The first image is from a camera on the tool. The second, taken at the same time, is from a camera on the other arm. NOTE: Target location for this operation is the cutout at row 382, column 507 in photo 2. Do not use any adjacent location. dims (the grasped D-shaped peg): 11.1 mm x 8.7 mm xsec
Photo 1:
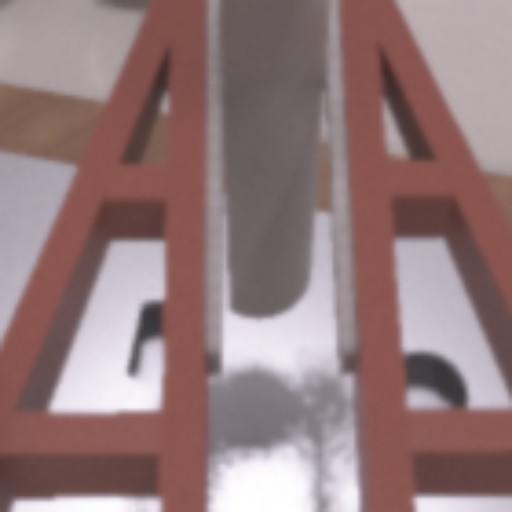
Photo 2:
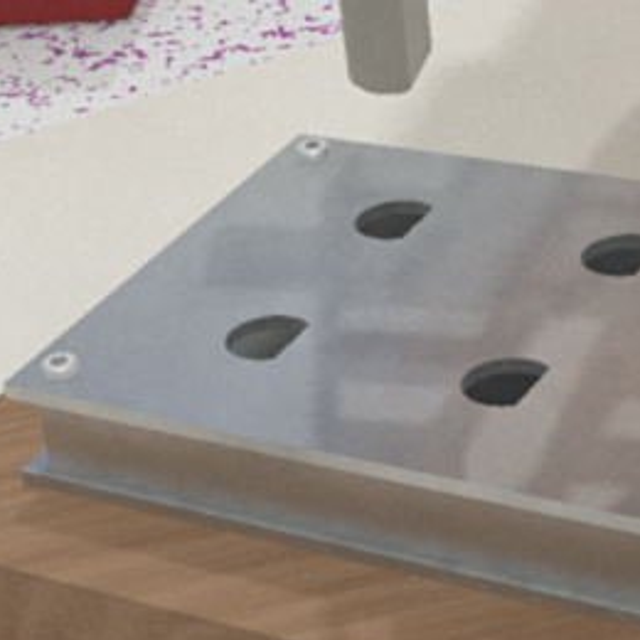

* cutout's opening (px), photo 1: (159, 342)
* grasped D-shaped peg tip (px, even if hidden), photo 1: (258, 273)
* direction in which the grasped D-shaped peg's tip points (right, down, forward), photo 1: [0.02, 0.56, 0.83]
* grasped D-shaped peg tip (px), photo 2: (396, 73)
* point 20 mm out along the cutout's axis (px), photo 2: (497, 234)
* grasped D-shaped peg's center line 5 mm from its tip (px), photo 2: (391, 34)
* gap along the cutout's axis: 38.1 mm
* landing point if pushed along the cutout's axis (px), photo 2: (422, 359)
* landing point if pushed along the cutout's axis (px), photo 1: (253, 372)
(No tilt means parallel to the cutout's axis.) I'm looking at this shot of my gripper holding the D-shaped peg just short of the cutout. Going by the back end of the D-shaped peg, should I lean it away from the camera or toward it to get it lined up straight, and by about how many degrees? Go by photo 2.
Away from the camera, 6°
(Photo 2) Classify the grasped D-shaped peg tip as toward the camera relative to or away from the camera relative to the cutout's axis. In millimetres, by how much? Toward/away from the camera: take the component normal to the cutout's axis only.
7.4 mm away
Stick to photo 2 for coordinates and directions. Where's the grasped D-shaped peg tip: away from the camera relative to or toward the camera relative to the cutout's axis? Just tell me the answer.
away
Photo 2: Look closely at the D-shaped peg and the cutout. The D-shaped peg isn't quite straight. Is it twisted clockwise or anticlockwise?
anticlockwise
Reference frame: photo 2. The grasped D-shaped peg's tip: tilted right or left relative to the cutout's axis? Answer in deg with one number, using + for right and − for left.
1
